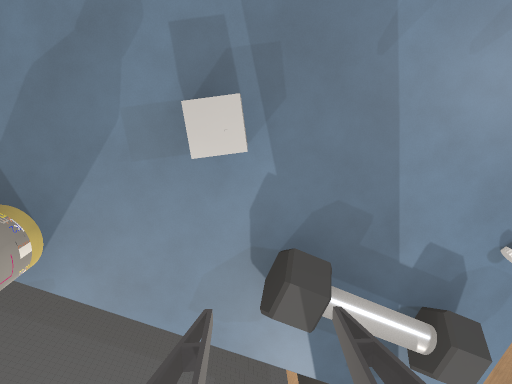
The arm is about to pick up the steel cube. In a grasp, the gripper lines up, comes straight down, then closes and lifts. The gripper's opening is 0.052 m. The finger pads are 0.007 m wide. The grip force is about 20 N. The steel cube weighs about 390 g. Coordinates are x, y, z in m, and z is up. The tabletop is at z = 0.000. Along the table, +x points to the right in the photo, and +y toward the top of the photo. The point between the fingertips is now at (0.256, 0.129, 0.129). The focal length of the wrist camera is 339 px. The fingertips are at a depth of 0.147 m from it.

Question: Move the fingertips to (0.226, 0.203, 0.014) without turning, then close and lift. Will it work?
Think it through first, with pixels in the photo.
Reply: Open fingertips: (182, 123) and (256, 122)
Their height above the table: 0.014 m
Way in: clear.
The fingers overlap it by 0.023 m from their tips.
Width at the pads: 0.038 m
Once gripped, the pads press on it about 5° from head-on.
Weight: about 390 g
Center of mass: (217, 124), 0.001 m horizontally from the middle of where it's gripped
The pads can hold that.
Answer: Yes.

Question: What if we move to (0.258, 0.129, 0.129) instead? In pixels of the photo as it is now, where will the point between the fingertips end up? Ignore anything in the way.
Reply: (275, 314)

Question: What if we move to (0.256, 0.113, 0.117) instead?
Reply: (270, 326)

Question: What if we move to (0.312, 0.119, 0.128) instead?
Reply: (396, 329)

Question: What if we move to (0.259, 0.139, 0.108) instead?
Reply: (274, 268)

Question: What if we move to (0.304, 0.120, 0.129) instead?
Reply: (378, 330)

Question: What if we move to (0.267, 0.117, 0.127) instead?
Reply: (295, 334)

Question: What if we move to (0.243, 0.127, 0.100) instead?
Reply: (241, 283)

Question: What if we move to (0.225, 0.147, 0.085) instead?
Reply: (208, 235)
